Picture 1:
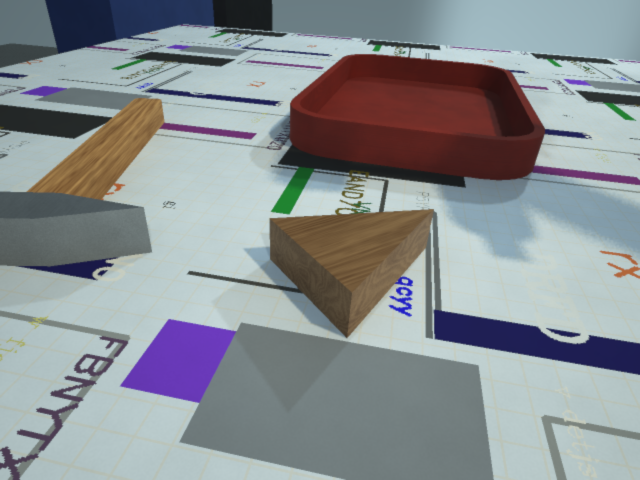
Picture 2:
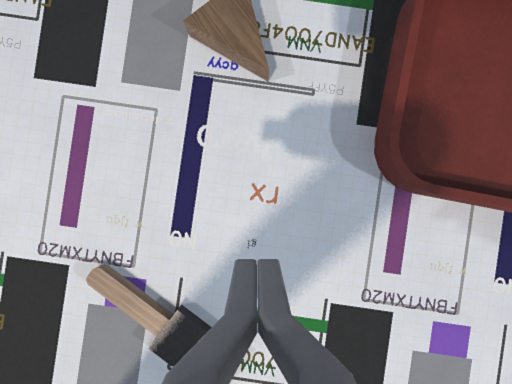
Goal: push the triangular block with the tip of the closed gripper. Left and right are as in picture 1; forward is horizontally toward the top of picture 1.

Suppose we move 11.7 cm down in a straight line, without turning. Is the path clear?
Yes.
